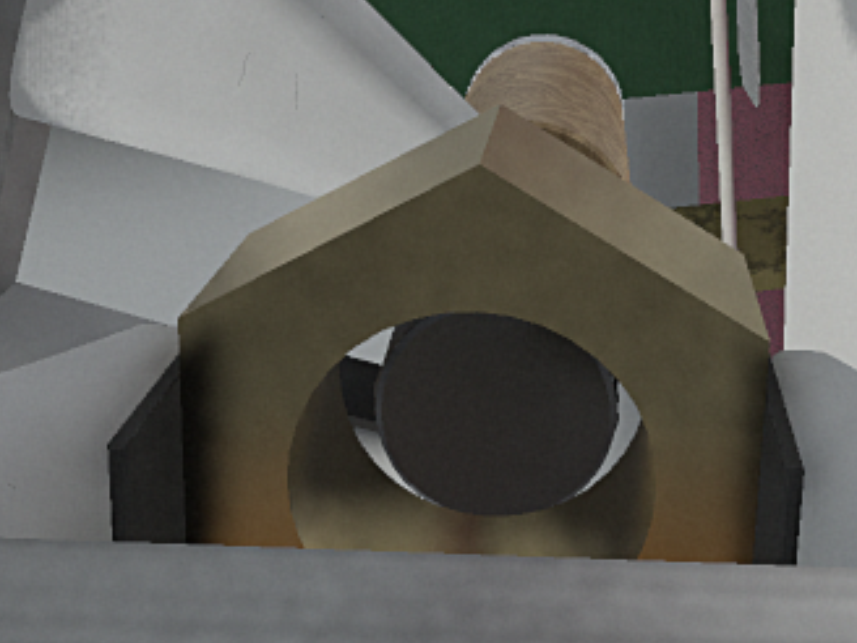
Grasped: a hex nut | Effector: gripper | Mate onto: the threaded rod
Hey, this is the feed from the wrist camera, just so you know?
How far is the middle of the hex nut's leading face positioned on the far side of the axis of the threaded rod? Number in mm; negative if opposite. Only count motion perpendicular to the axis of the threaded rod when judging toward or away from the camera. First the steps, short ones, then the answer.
Leading end at [494, 375], threaded rod at [496, 415]
Gap along the axis ≈ 17.0 mm
Pushed straight on, it lands at [508, 297]
Its miss has a component of 117.6 px closer to the camera
Scale that way ≈ 12.01 px/mm
Offset = 117.6 / 12.01 = 9.8 mm
Answer: -9.8
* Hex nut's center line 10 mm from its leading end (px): [482, 436]
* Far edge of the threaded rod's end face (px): [478, 517]
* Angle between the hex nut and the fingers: 0°
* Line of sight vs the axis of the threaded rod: 22°
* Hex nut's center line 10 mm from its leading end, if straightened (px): [484, 434]
